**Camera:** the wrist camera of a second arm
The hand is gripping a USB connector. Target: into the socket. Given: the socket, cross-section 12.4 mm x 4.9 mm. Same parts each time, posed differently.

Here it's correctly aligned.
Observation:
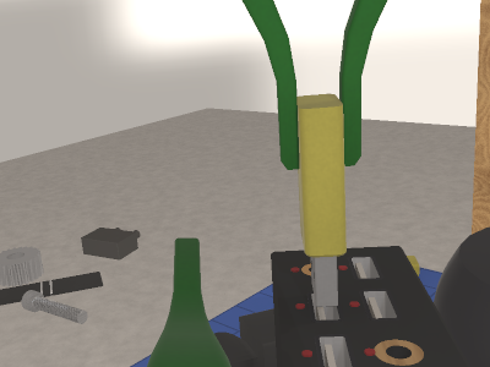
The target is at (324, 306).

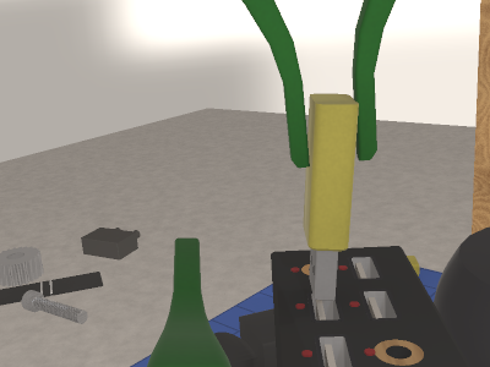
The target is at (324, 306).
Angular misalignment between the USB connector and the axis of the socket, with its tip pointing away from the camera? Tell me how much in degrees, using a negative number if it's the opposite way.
-2

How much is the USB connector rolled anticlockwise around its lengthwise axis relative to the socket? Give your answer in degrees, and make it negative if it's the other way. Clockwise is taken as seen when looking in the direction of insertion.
+1

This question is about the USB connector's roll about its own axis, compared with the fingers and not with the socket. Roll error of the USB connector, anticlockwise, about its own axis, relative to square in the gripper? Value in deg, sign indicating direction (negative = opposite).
0

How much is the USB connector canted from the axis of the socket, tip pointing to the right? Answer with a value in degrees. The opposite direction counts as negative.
-5

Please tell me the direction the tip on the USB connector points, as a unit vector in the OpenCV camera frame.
[0.00, 0.96, 0.28]

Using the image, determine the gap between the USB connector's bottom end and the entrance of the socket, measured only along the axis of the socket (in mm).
2.6 mm

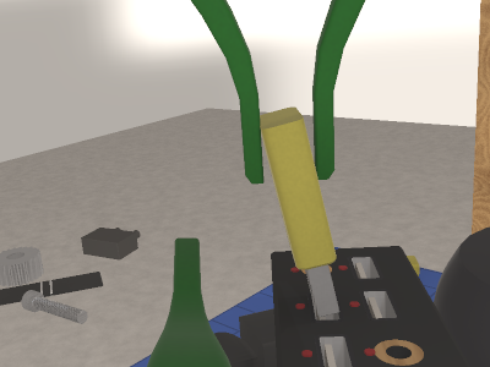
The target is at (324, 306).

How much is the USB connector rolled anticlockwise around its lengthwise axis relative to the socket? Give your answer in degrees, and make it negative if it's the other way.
+4

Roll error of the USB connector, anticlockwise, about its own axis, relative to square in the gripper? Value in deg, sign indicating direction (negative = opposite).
+4

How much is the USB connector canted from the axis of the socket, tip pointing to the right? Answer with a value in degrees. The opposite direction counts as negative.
+10

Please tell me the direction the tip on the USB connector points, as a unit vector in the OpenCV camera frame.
[0.27, 0.93, 0.26]

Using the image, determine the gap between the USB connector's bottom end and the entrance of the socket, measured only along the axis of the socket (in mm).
1.0 mm

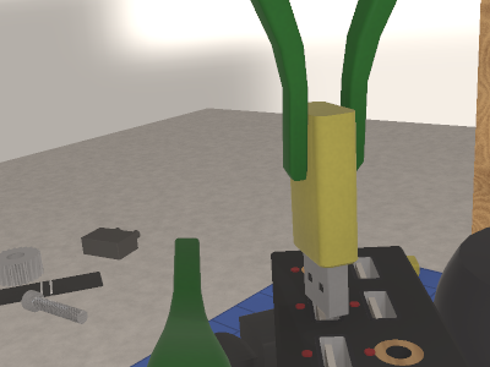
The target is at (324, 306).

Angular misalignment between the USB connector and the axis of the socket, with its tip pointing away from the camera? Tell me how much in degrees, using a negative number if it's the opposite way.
0

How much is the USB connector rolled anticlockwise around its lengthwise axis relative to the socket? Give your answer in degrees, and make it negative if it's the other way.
+20

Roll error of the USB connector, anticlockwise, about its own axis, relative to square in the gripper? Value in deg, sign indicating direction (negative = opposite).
0

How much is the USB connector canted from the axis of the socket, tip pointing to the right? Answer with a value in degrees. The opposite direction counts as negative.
0

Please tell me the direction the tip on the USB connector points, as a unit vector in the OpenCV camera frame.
[0.10, 0.95, 0.29]

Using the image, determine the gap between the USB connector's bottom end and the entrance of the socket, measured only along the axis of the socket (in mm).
1.9 mm

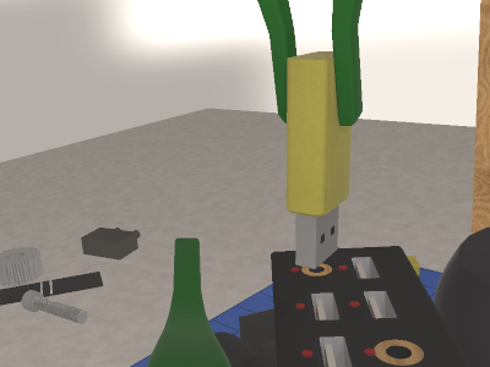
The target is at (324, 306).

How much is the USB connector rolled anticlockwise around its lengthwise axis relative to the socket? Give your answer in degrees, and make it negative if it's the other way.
-29

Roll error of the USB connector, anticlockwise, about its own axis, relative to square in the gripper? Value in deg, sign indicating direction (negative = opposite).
0

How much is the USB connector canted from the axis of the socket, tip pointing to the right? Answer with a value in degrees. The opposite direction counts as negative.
-3

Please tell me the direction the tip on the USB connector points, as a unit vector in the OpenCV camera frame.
[0.04, 0.95, 0.30]

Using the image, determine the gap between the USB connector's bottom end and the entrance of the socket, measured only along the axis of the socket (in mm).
11.9 mm

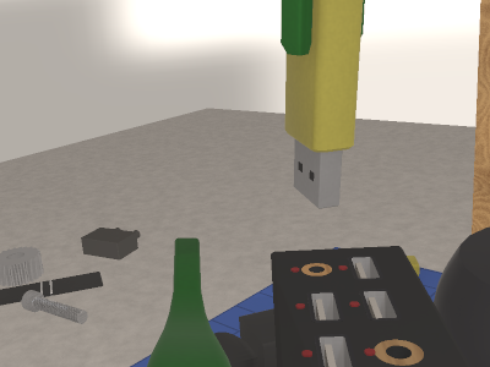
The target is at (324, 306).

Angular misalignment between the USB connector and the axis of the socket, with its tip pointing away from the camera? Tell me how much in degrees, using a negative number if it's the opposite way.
+5

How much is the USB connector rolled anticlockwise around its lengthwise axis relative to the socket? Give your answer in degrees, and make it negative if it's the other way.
+20

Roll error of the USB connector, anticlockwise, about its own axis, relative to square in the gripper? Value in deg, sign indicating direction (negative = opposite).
-27

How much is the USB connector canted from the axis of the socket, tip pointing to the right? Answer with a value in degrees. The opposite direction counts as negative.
-4

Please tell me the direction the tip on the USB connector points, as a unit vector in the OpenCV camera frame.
[0.04, 0.92, 0.38]

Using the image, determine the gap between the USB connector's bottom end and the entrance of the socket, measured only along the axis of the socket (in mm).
26.7 mm

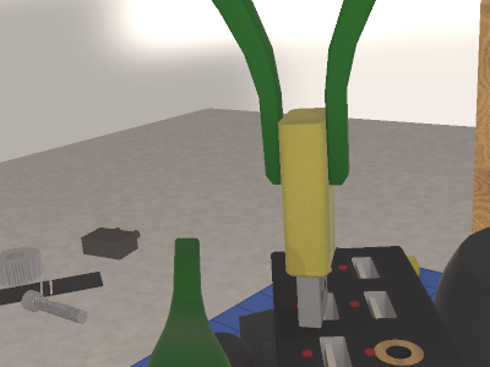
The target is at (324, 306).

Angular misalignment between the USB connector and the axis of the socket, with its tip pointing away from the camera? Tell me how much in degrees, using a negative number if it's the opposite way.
0

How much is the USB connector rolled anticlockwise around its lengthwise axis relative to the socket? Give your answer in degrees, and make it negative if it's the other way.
-13

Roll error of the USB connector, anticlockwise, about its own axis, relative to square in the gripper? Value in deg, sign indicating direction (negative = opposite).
0

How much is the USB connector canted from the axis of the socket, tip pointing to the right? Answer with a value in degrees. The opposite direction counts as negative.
0

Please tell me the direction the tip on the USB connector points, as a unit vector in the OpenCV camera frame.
[0.10, 0.95, 0.29]

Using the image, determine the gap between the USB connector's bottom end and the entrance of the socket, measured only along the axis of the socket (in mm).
1.2 mm

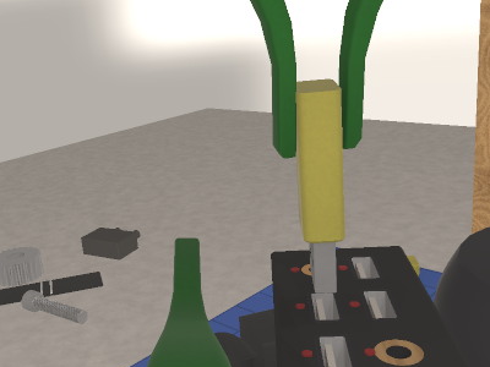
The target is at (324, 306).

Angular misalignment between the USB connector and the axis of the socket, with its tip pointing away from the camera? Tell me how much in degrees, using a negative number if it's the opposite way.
0

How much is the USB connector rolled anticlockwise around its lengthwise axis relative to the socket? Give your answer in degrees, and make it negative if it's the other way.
0

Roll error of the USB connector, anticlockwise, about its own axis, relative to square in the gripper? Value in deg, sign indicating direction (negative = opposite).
-19

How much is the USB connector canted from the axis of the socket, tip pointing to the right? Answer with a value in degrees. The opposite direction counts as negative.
0

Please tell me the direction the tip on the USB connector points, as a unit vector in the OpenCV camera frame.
[0.10, 0.95, 0.29]

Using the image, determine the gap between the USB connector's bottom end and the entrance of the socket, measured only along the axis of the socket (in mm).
6.0 mm
